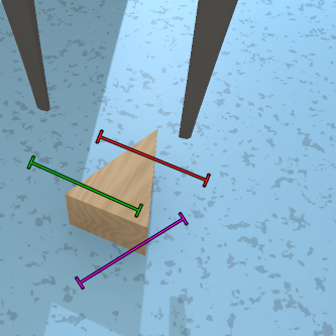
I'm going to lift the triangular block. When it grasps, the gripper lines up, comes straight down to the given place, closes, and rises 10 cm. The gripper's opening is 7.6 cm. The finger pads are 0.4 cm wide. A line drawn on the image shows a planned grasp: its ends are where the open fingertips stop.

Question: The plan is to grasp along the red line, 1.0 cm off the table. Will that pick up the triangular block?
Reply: Yes.
